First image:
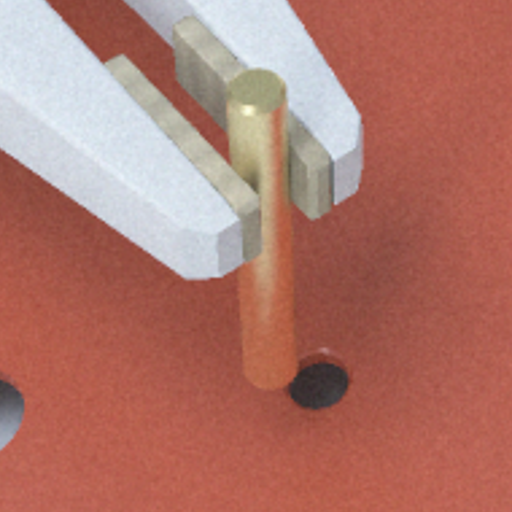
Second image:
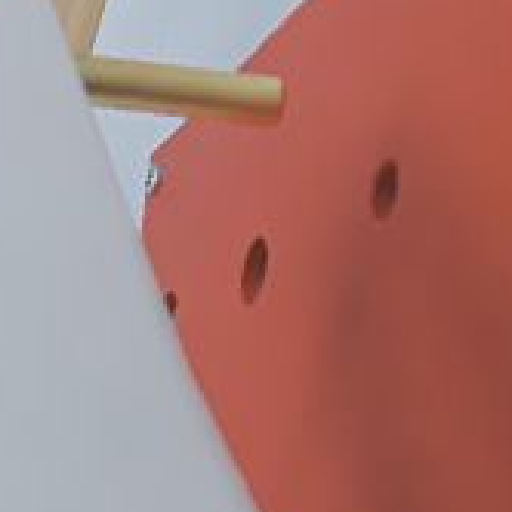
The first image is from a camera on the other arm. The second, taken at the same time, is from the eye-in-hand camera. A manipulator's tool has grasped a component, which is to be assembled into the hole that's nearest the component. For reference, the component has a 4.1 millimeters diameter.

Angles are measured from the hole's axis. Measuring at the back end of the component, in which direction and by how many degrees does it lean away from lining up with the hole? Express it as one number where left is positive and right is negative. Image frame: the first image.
-6.7°
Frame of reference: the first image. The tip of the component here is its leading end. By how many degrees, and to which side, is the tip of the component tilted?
6.7° to the left
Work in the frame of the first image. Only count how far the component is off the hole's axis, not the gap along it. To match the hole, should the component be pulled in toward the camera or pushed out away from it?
Pushed out
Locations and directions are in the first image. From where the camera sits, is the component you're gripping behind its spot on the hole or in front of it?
In front
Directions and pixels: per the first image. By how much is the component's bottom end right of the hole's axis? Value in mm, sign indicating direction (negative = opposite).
-3
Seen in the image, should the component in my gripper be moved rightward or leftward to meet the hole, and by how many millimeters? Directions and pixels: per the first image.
Rightward, 3 mm
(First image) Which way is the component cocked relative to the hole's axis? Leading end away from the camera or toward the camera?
Toward
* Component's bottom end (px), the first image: (271, 369)
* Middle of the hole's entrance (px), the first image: (317, 379)
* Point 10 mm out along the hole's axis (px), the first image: (302, 316)
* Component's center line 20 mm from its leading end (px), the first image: (262, 209)
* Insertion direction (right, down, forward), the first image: [0.01, 0.63, 0.77]
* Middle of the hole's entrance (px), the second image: (382, 190)
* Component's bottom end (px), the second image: (278, 102)
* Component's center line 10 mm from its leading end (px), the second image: (154, 88)
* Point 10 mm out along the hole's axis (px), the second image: (264, 163)
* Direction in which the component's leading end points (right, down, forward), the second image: [0.99, 0.12, 0.04]
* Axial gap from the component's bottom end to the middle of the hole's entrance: 10 mm
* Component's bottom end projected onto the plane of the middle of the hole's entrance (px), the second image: (398, 131)
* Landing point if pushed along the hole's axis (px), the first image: (288, 431)
